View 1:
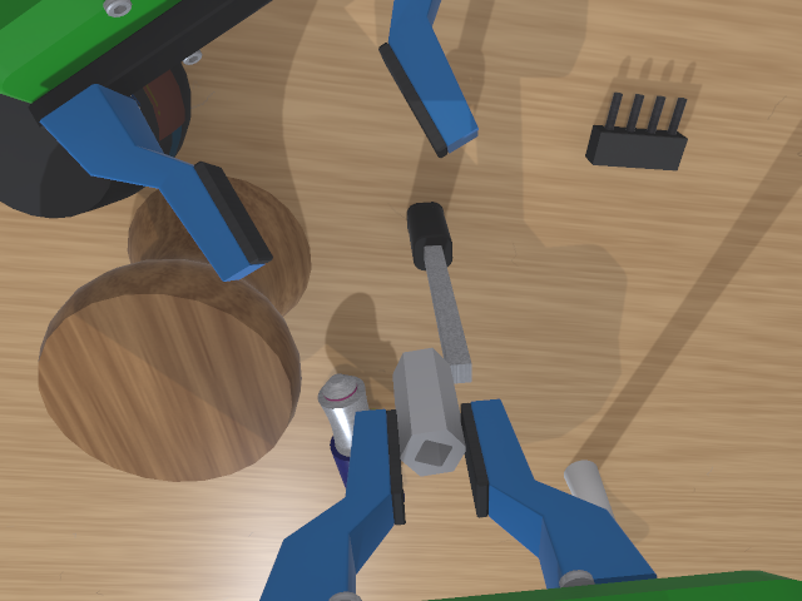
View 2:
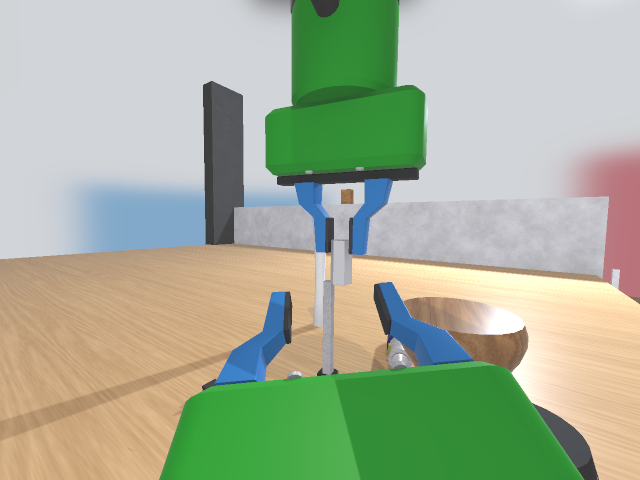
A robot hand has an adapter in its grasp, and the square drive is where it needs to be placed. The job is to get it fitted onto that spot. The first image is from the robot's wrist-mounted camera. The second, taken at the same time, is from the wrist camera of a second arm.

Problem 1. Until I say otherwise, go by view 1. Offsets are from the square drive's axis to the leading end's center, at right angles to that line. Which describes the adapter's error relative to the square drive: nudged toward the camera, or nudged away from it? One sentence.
It's nudged toward the camera.
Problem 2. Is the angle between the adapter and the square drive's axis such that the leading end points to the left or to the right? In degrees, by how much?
0.0°
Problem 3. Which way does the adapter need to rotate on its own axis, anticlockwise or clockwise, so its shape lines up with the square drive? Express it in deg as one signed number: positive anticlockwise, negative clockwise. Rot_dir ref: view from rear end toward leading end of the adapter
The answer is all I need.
24.5
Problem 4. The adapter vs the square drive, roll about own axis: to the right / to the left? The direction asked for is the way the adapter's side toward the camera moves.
right
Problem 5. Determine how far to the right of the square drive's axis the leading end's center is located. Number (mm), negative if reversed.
-9.8
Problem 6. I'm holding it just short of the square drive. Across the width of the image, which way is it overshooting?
To the left.
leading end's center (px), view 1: [421, 369]
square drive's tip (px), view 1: [460, 373]
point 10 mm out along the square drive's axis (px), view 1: [465, 399]
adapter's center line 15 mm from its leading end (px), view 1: [426, 408]
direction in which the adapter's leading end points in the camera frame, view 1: [-0.06, -0.53, 0.85]
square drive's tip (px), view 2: [329, 281]
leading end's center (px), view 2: [341, 283]
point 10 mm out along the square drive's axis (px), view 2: [329, 267]
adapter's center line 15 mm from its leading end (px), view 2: [341, 261]
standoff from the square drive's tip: 0.2 mm
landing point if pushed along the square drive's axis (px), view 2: [341, 283]
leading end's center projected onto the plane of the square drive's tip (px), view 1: [421, 368]
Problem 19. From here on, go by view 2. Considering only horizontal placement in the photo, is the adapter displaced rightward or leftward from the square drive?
It's displaced rightward.
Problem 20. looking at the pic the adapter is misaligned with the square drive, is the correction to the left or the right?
to the left
